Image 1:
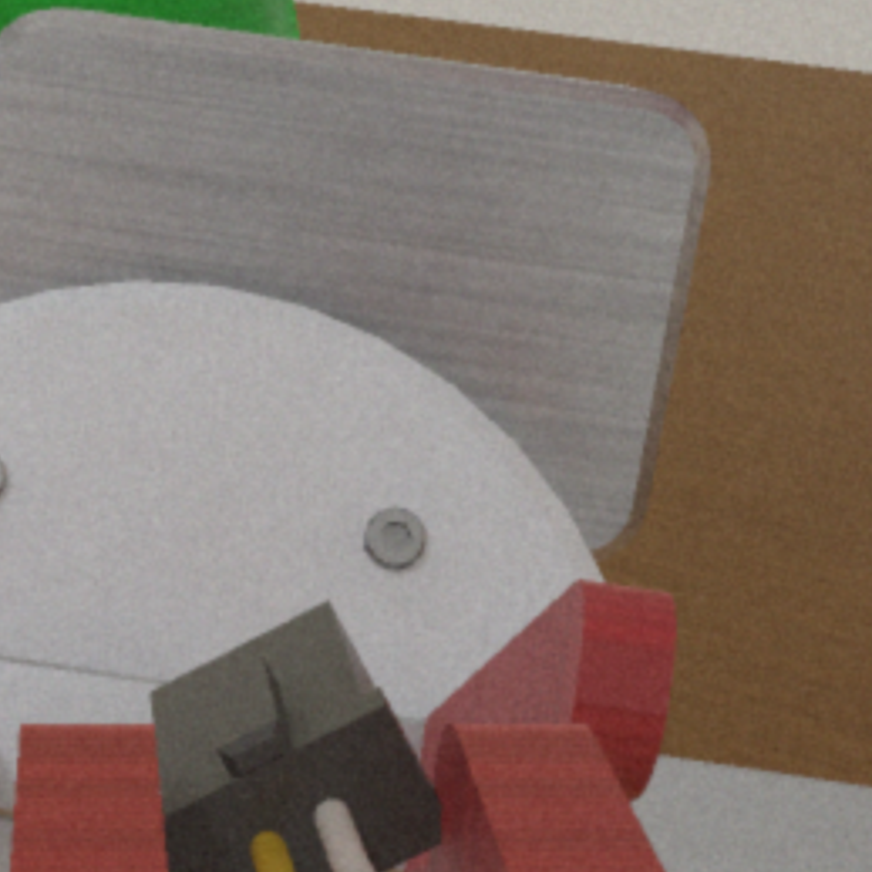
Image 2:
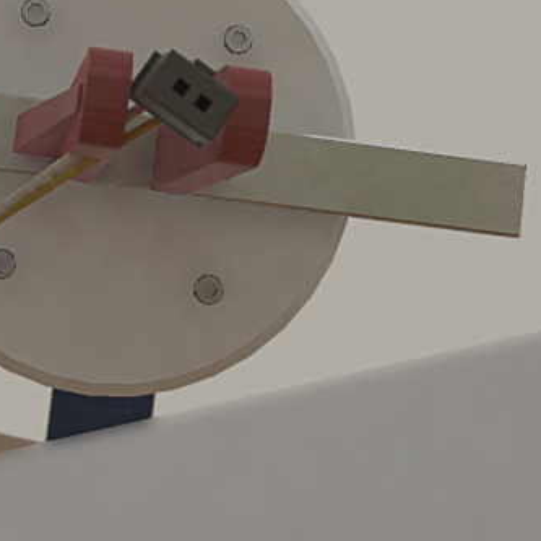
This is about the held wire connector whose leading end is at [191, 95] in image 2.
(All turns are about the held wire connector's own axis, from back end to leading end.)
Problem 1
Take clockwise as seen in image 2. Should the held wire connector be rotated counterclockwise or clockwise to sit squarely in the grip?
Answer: Counterclockwise
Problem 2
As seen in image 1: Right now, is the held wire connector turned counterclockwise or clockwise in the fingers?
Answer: Counterclockwise
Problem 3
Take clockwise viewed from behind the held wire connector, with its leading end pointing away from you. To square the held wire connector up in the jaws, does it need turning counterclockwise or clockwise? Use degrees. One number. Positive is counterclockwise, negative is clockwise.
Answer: -28
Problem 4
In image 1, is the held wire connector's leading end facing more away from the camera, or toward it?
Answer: Away
